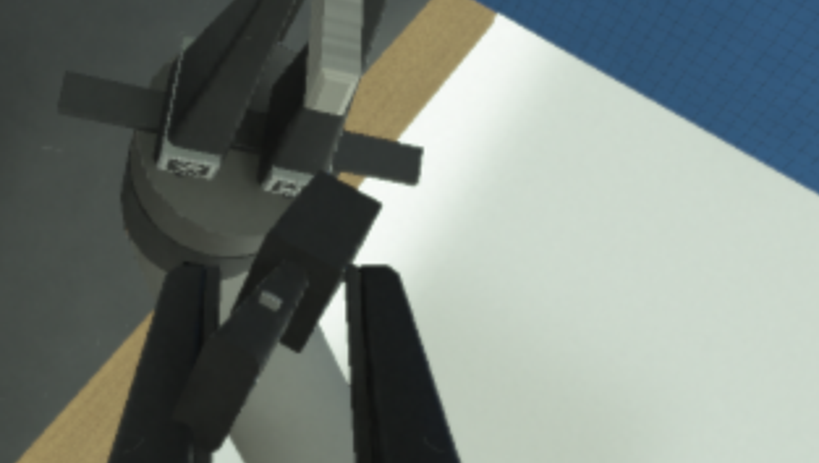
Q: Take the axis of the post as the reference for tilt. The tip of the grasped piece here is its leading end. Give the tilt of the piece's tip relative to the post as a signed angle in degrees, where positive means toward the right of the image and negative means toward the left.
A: +15.5°
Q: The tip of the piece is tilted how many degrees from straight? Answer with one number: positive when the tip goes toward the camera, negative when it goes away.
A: -28.4°
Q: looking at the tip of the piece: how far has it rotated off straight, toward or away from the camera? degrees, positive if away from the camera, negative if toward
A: +28.4°
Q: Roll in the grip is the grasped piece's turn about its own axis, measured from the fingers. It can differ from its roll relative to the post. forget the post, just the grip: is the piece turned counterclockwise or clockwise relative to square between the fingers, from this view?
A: clockwise
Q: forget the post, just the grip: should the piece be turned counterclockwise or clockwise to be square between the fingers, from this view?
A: counterclockwise
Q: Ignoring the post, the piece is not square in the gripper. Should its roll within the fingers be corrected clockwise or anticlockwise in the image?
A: Anticlockwise
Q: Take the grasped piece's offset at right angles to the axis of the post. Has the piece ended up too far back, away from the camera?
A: No
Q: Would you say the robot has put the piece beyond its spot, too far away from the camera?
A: No
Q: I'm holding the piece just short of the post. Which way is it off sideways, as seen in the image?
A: Right.
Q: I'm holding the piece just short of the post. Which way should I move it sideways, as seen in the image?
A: Left.
